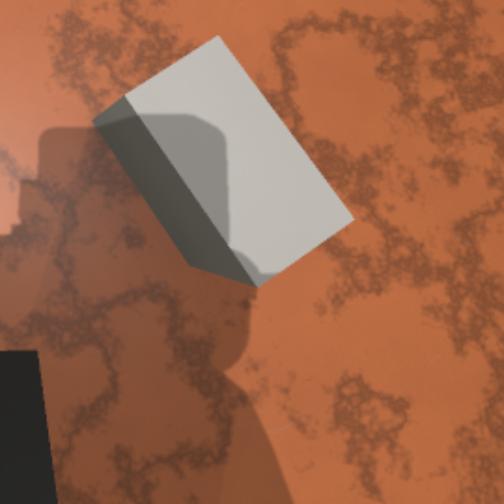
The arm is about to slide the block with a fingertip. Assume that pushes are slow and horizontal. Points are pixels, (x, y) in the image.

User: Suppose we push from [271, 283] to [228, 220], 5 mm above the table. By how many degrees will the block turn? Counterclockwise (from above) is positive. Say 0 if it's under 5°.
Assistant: 0
